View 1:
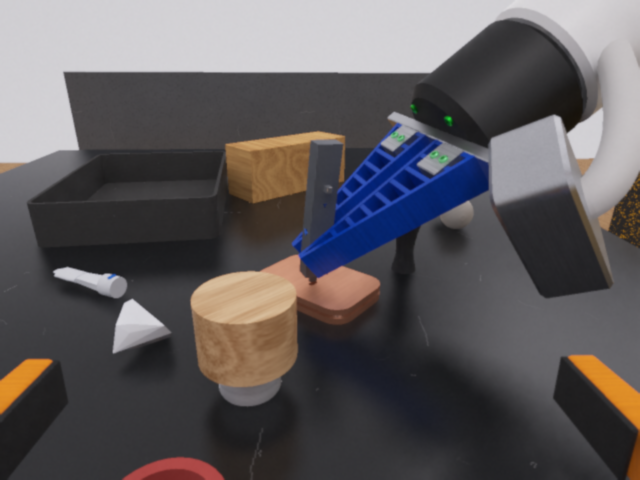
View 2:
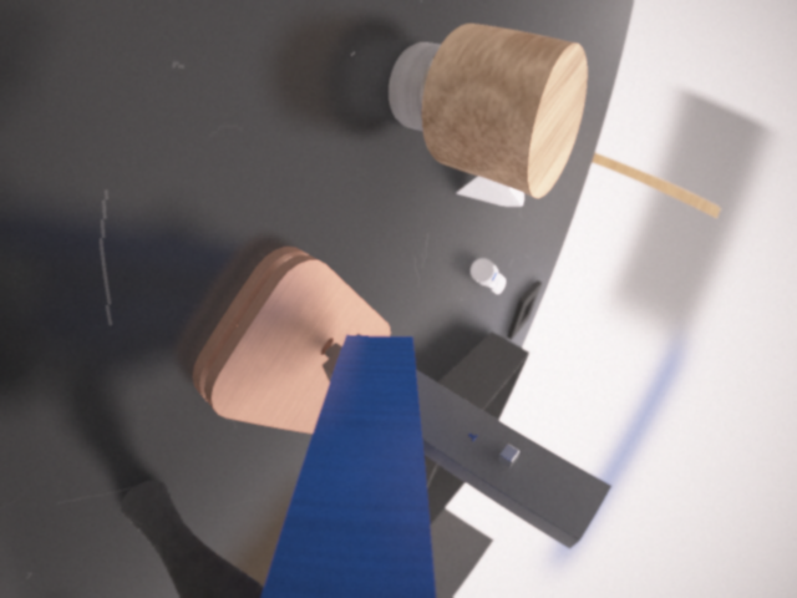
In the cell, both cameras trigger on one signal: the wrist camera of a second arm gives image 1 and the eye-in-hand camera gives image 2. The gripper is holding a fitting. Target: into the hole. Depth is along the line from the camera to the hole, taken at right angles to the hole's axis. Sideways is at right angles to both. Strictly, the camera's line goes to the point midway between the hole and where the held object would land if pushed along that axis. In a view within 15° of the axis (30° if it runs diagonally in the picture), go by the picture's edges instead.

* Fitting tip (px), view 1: (312, 280)
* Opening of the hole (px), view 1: (313, 283)
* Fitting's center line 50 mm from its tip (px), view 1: (321, 195)
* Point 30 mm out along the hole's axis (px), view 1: (312, 232)
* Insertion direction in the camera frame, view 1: [-0.01, 0.92, 0.38]
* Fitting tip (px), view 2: (331, 349)
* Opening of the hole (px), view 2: (327, 346)
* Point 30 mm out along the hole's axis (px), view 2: (415, 406)
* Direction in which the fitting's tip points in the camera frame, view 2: [-0.74, -0.39, 0.55]
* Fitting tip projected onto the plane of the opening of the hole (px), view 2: (327, 346)
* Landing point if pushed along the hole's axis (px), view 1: (312, 282)

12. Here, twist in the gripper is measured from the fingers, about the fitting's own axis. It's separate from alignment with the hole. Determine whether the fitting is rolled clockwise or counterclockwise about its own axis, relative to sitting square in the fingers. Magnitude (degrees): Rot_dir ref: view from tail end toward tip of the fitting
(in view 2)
Can't tell exactly from this view: somewhere between 2° counterclockwise and 33° counterclockwise. I'd look again from closer, or from another side.

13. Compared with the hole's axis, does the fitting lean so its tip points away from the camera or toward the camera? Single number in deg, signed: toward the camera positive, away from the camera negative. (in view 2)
-6

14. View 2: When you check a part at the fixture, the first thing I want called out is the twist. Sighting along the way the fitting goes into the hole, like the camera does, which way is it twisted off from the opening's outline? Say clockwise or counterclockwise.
clockwise

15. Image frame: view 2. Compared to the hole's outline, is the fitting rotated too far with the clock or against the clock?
with

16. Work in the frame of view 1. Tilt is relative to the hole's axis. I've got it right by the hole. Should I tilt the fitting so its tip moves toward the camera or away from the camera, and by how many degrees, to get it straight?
Tip toward the camera, 4°

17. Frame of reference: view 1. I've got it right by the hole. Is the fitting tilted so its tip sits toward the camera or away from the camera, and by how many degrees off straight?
Tip away from the camera, 4°
